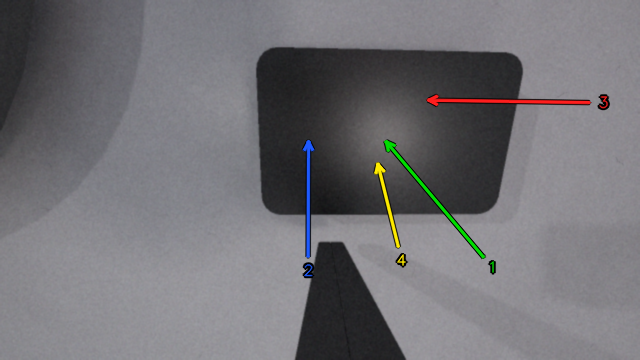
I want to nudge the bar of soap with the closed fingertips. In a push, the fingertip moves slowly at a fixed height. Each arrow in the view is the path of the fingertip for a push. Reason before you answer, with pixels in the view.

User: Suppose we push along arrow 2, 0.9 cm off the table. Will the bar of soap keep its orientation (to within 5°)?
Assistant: Center of mass: [378, 133]
Path: [308, 256] to [308, 141]
Looking along the push, its line passes 2.7 cm left of the center of mass.
Pushing on the left turns it clockwise.
Answer: No.
